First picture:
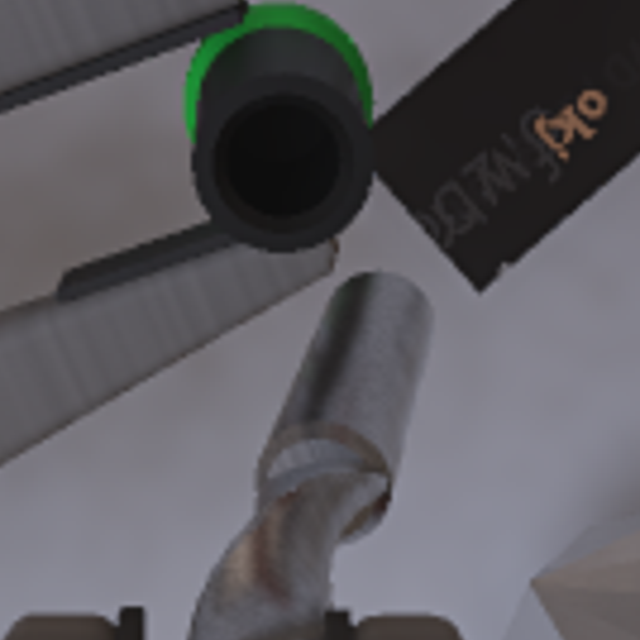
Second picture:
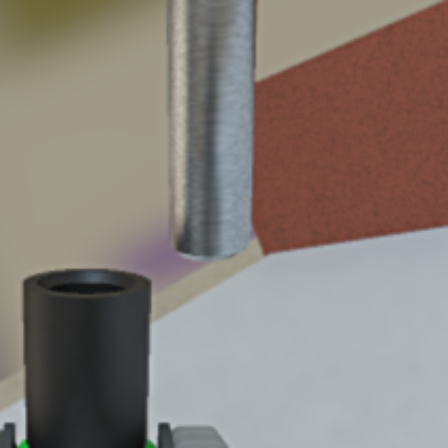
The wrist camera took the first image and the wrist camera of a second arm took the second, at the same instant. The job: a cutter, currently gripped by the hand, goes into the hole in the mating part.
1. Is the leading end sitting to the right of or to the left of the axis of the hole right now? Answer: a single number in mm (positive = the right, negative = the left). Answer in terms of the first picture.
+7.2
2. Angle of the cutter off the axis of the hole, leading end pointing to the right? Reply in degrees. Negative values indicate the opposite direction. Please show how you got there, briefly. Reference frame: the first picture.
Leading end at (380, 320)
50 mm back along its center line: (303, 543)
If it were straight, that would be at (426, 544)
The difference has a component of 121.5 px to the left
At about 13.43 px/mm, that's 121.5 / 13.43 = 9.0 mm
Its back end leans asin(9.0 / 50) = 10° that way, so its leading end points to the right
Answer: +10
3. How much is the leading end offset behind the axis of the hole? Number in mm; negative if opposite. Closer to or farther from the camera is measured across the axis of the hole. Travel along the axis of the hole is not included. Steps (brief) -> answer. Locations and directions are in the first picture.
The first picture: leading end at (380, 320), hole at (283, 164)
The second picture: leading end at (209, 249), hole at (86, 282)
Let g be the gap along the axis, d the offset away from the first picture's camera, and s the offset to the right in the first picture
s ≈ 7.2 mm
In the first picture it looks 15.9 mm out along the axis: 0.25 g + 0.96 d - 0.07 s = 15.9
In the second picture it looks 4.5 mm out along the axis: 0.97 g - 0.05 d + 0.22 s = 4.5
Solving: g = 3.8 mm, d = 16.1 mm
Answer: +16.1
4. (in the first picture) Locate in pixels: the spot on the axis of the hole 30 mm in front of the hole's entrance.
(290, 258)
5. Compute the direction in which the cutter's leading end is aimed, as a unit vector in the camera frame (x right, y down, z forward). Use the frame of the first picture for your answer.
[0.16, -0.41, 0.90]
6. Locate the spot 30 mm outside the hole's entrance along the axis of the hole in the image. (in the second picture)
(86, 48)
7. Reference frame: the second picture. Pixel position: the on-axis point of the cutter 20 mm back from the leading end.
(210, 102)
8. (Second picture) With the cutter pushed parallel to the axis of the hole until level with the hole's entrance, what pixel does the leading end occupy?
(208, 276)
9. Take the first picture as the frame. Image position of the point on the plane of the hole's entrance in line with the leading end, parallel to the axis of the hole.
(378, 308)
